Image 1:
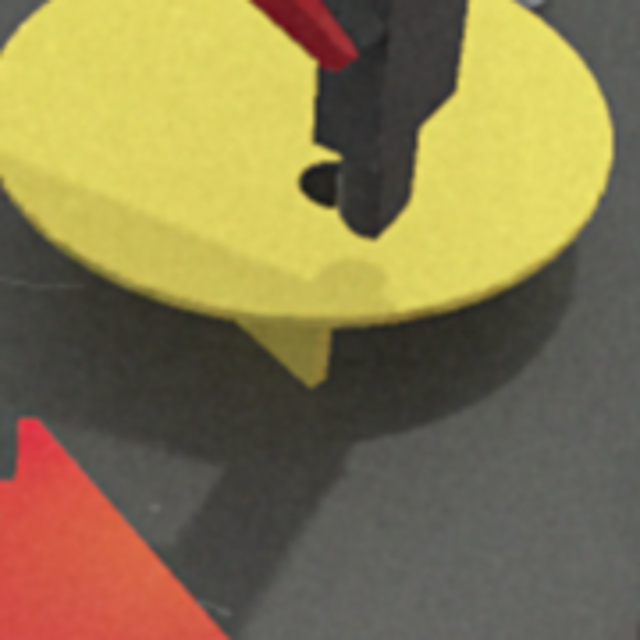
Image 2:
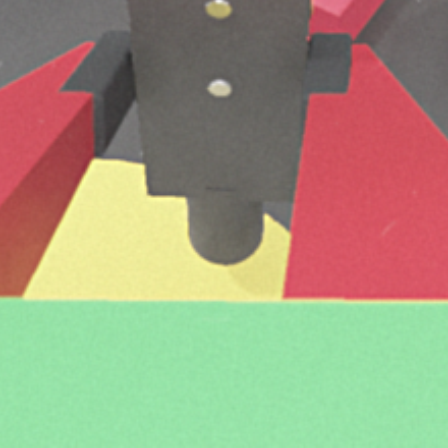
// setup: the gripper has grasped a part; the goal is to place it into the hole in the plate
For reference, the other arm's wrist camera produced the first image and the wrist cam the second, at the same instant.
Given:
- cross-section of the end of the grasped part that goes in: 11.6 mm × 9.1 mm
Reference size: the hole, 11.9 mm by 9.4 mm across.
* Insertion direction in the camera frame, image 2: [0.00, 0.70, 0.72]
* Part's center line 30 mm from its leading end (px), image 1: (390, 59)
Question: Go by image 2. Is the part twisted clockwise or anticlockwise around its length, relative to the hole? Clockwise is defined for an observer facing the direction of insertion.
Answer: Anticlockwise
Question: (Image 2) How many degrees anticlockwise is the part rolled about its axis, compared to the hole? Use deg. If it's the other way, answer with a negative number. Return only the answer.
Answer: +14
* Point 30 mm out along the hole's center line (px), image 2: (111, 246)
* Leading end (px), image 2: (226, 238)
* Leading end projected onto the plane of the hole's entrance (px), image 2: (230, 268)
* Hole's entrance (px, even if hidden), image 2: (138, 350)
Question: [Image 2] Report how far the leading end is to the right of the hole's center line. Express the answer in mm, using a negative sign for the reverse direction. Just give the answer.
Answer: +16
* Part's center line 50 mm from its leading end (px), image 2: (223, 32)
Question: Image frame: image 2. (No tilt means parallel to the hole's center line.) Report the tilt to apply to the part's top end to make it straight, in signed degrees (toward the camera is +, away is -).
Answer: -2°
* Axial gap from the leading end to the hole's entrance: 9 mm
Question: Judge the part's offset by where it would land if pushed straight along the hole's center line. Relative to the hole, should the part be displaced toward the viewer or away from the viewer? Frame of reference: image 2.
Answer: Toward the viewer
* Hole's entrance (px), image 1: (338, 184)
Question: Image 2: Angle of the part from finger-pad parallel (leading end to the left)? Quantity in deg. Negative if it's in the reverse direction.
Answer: +4
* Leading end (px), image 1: (374, 219)
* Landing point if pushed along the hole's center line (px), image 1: (367, 262)
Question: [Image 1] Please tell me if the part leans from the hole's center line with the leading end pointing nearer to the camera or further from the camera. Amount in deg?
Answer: Further, 3 degrees
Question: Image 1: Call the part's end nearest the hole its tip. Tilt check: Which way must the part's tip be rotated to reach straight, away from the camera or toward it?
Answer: The tip must be rotated 3° toward the camera.
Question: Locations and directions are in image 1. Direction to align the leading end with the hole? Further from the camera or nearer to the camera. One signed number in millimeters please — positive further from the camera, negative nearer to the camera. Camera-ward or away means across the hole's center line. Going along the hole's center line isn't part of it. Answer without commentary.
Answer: +18
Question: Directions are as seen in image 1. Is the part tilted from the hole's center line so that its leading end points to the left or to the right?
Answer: Right
